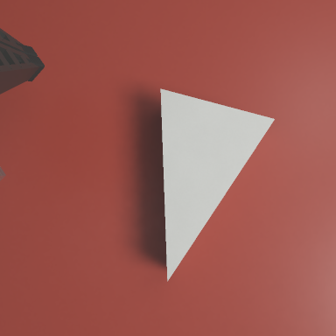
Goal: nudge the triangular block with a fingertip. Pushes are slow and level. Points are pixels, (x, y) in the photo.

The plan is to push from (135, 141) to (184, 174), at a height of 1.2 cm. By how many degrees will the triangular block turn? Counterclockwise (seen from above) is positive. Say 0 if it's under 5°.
18
